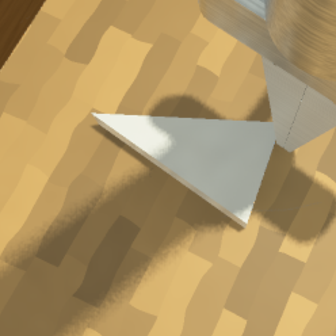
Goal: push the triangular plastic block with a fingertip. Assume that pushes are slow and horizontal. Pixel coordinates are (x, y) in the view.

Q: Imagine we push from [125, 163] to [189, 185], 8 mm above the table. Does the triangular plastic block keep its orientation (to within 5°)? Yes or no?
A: Yes
